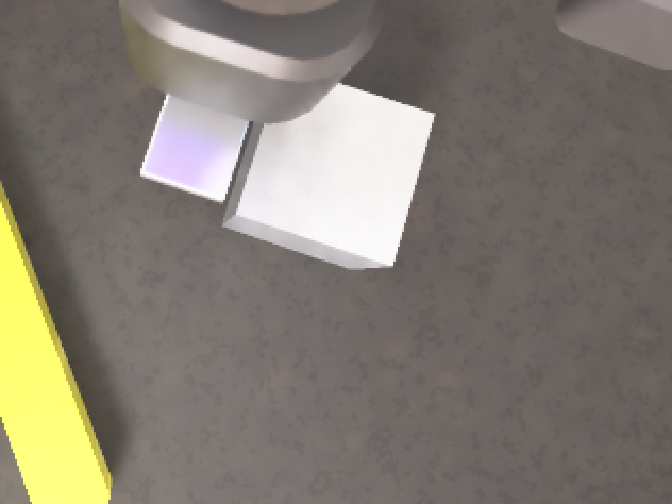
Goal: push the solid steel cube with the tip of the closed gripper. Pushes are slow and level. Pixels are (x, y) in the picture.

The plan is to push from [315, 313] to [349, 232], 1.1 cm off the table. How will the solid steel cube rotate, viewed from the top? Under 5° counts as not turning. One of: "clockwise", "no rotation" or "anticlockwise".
anticlockwise
